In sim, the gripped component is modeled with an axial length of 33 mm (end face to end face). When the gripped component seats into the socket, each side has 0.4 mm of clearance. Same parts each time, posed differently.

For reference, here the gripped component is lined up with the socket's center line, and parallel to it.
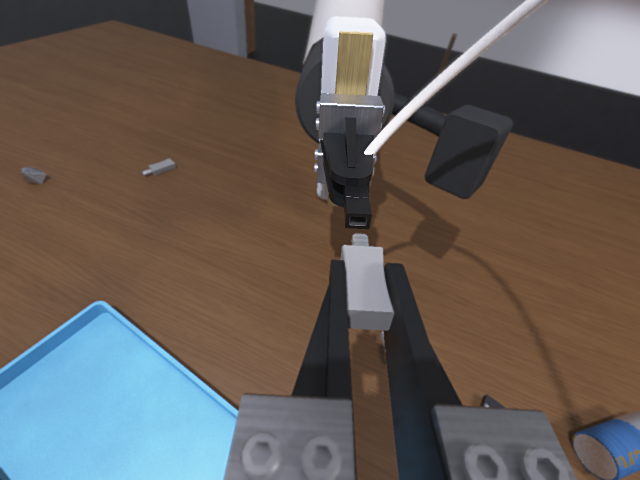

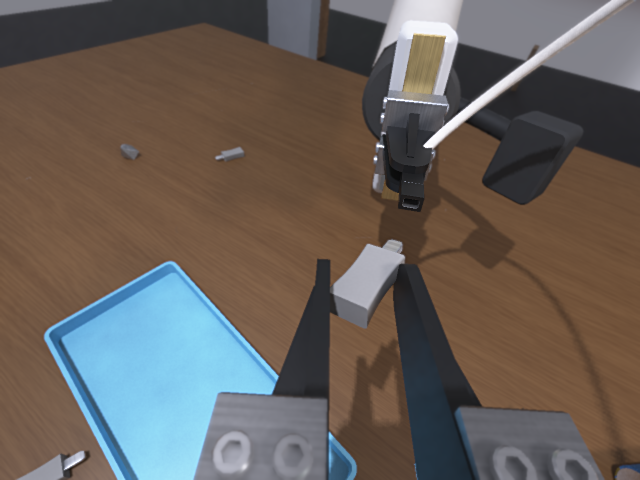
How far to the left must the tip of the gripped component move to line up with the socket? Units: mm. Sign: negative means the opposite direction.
-4.3

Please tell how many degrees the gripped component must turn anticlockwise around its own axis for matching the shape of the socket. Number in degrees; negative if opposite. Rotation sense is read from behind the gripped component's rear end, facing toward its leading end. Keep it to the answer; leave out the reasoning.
-7

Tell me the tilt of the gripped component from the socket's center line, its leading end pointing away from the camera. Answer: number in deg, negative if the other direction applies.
5

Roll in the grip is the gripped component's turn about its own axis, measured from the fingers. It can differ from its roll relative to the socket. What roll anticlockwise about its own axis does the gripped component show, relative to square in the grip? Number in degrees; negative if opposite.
7

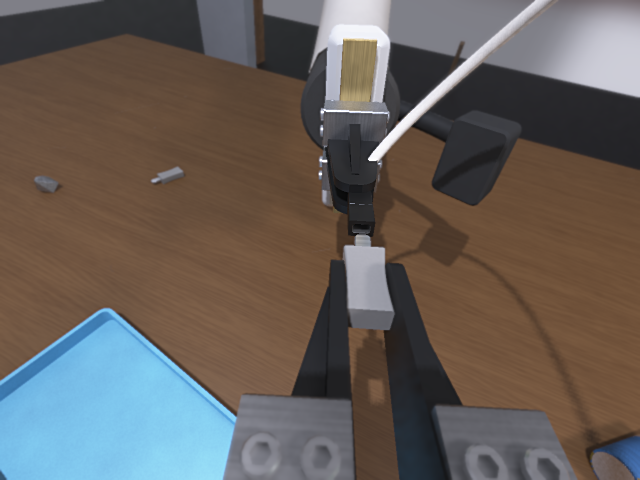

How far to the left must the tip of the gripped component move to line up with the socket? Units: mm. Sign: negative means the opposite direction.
0.0

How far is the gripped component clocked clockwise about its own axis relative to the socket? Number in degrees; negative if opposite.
0

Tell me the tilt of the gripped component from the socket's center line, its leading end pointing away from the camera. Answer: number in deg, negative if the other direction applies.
0

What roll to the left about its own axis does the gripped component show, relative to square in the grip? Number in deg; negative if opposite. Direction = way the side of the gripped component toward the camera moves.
1

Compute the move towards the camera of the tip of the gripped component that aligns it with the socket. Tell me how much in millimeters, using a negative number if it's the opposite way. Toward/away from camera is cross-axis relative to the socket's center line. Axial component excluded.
0.0

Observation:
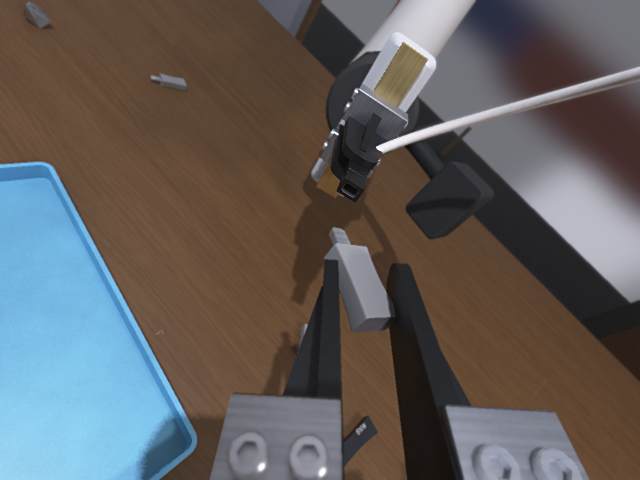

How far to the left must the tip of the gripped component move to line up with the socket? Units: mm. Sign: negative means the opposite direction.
-0.9

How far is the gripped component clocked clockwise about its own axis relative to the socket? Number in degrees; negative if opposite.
0

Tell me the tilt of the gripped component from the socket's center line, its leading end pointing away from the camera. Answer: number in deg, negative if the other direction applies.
-13

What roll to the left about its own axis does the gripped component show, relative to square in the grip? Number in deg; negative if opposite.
-28

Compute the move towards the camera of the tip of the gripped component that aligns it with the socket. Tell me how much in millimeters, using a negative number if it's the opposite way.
2.8

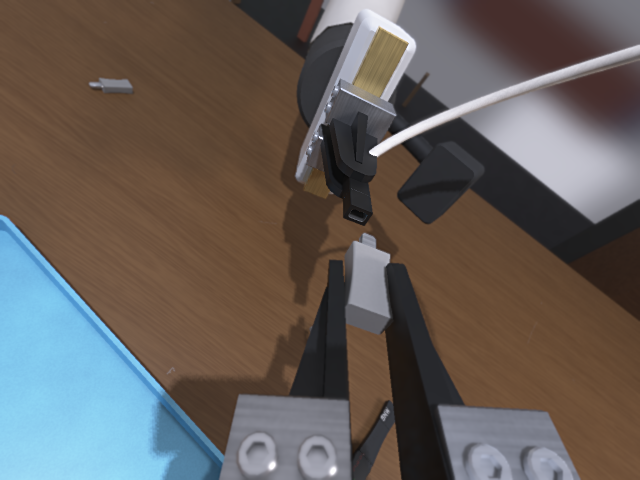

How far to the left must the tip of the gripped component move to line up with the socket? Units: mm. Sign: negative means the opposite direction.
2.5

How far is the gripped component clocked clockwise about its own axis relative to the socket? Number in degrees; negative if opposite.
-3

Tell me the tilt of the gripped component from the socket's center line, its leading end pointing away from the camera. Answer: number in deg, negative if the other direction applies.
2

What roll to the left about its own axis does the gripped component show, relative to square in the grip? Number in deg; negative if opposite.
-19

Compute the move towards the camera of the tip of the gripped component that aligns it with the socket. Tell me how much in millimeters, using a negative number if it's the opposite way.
1.4

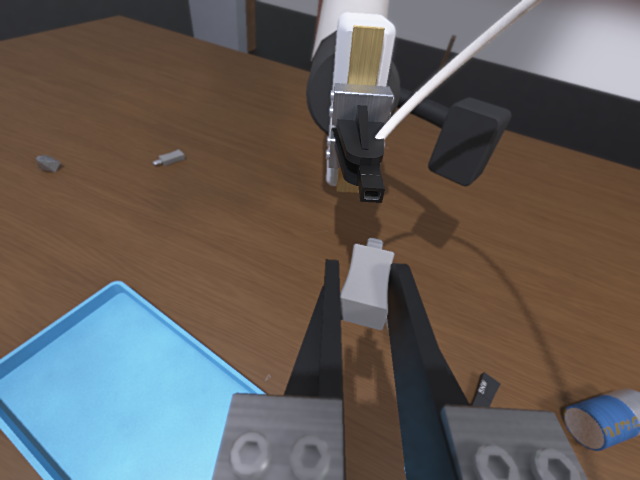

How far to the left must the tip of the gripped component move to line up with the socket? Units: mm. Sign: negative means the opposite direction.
-1.4

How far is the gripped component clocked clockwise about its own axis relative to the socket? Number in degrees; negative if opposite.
1

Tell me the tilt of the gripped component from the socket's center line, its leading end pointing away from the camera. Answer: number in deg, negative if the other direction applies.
9

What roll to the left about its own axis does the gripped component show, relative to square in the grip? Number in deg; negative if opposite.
-3

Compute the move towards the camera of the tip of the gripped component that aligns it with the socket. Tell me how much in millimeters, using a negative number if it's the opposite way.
2.0

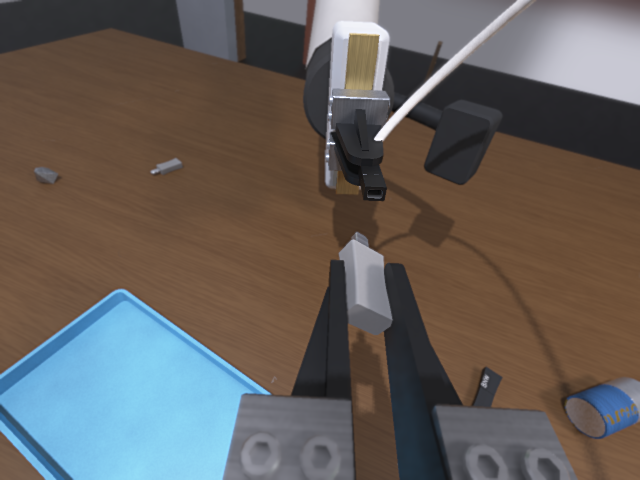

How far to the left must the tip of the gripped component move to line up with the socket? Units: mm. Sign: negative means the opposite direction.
-8.4

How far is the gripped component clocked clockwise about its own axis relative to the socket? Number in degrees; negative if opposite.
31

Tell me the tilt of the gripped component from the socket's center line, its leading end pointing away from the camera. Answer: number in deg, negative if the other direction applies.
-1

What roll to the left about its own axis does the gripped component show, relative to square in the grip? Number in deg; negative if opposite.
-31

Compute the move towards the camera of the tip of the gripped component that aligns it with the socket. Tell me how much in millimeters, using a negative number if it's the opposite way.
-3.3

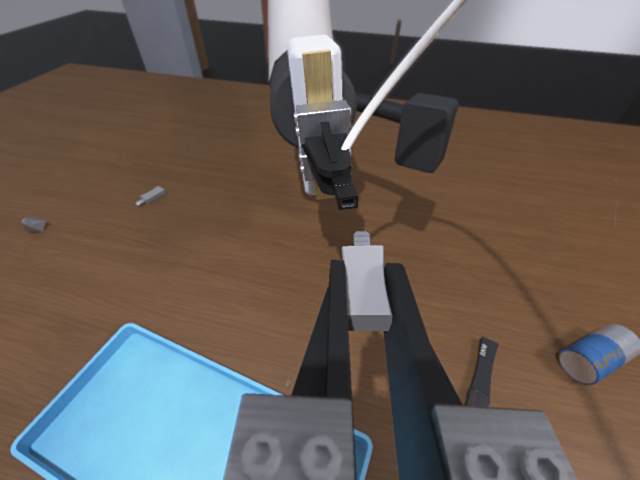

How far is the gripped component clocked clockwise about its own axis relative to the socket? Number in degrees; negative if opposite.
-2

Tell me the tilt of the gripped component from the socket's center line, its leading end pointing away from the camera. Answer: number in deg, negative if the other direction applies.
-1

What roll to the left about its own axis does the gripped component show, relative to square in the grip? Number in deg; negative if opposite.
8

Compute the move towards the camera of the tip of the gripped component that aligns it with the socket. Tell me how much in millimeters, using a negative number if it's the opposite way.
-11.9
